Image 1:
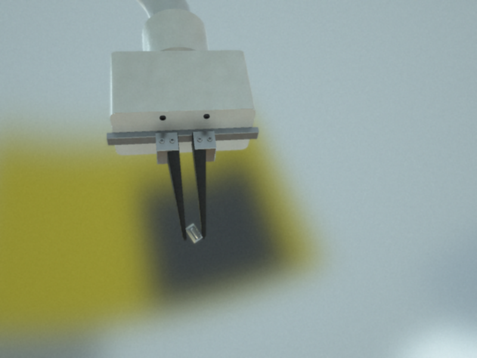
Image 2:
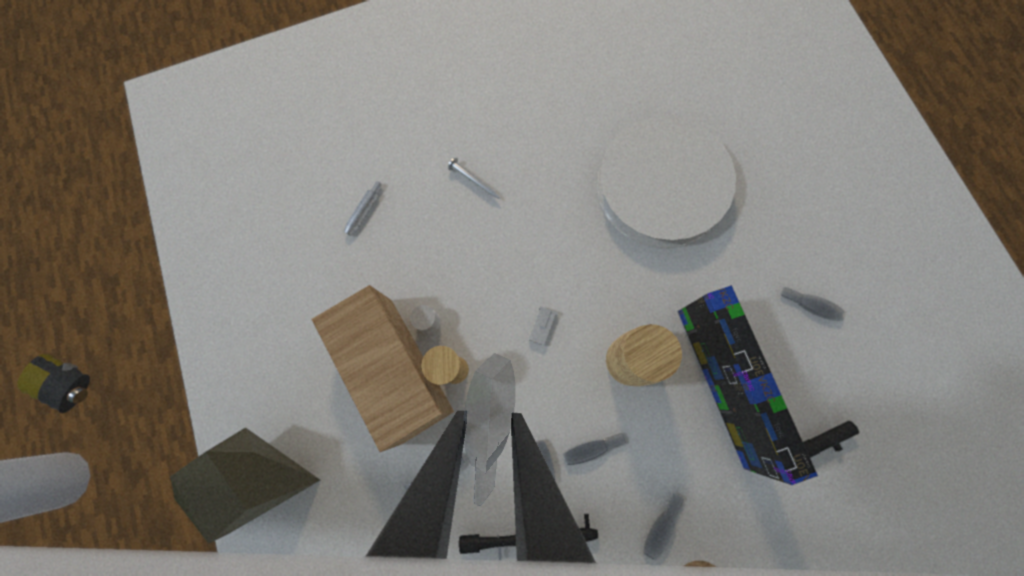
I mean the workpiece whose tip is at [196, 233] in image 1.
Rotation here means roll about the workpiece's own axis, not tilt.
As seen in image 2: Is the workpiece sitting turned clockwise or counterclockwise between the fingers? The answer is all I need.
Clockwise

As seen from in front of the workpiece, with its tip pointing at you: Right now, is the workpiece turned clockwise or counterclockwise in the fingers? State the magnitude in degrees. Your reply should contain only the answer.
Counterclockwise, 30.6 deg

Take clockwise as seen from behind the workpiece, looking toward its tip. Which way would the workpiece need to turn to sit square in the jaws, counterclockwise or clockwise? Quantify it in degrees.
Counterclockwise, 30.6 deg

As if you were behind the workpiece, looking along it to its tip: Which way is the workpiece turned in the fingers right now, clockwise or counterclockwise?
Clockwise
